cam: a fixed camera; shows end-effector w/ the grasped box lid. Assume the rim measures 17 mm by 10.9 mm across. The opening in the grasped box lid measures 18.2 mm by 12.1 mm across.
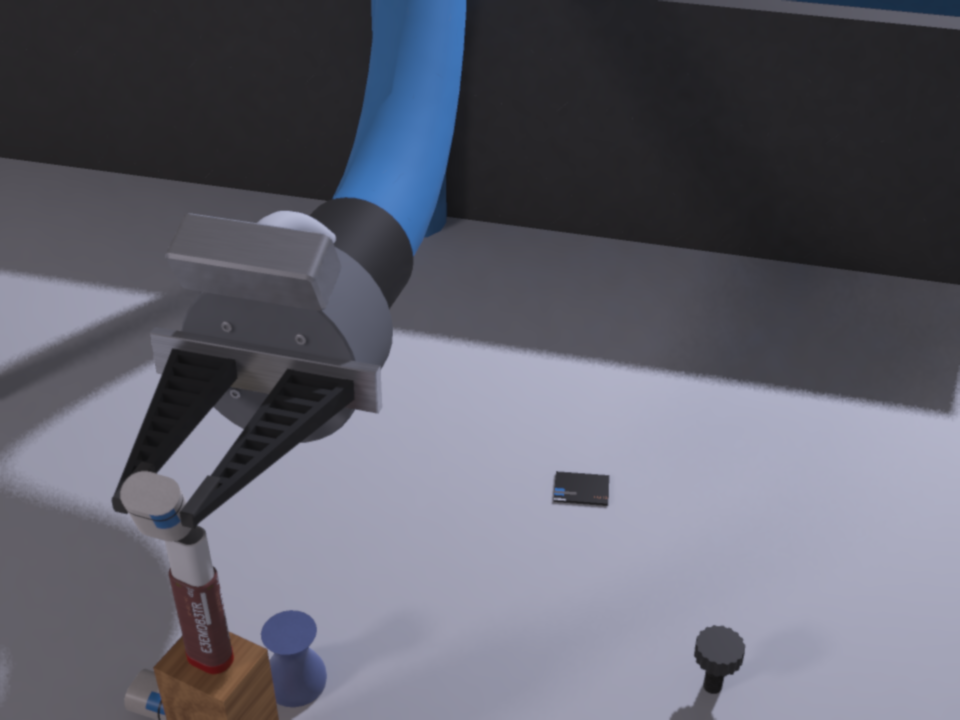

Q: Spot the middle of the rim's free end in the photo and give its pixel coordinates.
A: x=184, y=532
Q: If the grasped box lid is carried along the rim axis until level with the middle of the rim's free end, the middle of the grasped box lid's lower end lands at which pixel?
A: x=166, y=526
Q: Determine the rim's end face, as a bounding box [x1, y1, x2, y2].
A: [162, 519, 206, 546]
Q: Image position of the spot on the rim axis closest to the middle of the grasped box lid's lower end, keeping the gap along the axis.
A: x=183, y=526
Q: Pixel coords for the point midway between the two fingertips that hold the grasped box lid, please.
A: x=152, y=513
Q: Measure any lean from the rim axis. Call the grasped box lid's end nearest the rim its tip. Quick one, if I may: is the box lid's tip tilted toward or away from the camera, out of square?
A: Away
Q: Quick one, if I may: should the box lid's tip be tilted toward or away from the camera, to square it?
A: Toward
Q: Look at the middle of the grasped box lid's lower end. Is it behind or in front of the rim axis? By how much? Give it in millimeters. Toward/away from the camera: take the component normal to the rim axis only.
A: 5 mm behind
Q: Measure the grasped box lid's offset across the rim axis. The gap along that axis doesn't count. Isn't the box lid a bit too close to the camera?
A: No
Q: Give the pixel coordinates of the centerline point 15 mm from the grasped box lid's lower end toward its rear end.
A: x=156, y=503
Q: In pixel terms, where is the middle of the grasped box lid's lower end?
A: x=165, y=520
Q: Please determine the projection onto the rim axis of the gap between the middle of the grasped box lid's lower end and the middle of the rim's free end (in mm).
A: 3
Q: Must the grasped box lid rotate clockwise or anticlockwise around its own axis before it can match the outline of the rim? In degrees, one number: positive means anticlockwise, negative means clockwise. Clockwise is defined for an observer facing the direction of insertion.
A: -12
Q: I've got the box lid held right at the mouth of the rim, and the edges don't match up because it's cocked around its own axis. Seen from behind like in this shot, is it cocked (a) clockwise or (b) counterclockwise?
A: b
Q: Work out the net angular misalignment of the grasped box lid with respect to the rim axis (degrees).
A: 20
